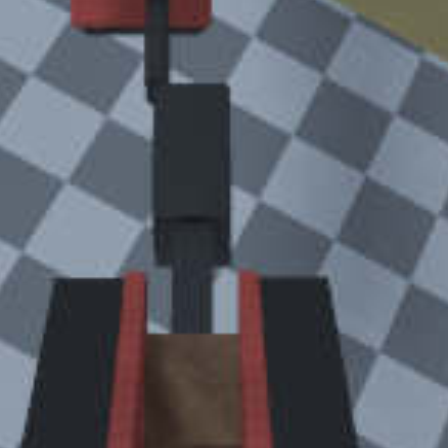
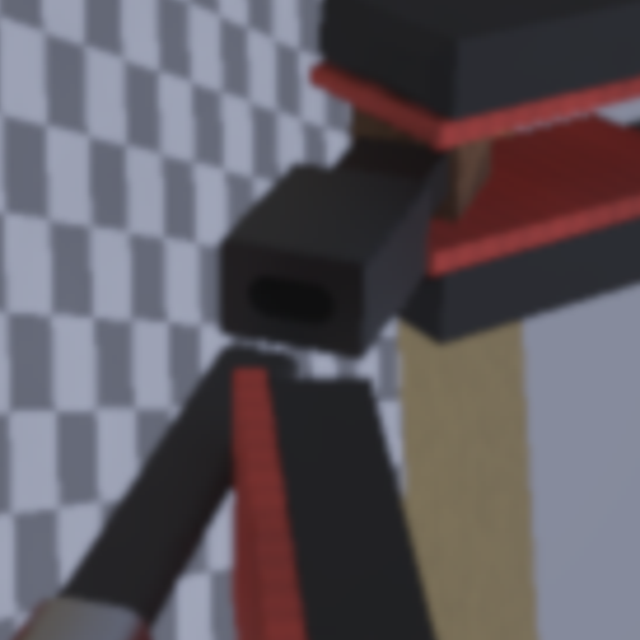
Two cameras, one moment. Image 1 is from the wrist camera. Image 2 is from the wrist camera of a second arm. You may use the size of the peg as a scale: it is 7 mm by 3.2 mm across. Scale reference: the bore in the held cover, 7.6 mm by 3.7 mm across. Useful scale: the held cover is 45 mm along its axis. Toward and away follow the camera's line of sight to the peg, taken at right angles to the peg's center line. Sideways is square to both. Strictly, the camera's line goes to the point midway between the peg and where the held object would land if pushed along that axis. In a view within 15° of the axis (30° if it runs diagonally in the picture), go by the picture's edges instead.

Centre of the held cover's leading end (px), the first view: (192, 111)
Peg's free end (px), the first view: (158, 92)
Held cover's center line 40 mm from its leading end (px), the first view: (192, 419)
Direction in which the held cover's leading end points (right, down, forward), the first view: [-0.03, -0.87, 0.48]
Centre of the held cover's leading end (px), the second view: (290, 300)
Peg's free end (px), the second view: (257, 363)
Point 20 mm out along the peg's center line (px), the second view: (319, 264)
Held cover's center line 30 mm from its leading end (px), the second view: (395, 172)
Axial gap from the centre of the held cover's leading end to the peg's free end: 3.8 mm
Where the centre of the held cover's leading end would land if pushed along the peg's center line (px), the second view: (278, 319)
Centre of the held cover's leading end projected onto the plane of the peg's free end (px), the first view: (191, 85)

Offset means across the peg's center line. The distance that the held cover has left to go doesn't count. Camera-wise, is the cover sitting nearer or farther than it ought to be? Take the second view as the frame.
nearer

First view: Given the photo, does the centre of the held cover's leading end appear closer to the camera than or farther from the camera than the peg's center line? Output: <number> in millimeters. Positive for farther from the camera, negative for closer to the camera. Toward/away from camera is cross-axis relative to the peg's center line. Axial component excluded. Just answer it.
-1.8

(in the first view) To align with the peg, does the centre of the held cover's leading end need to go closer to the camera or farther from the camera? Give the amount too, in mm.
Farther, 1.8 mm
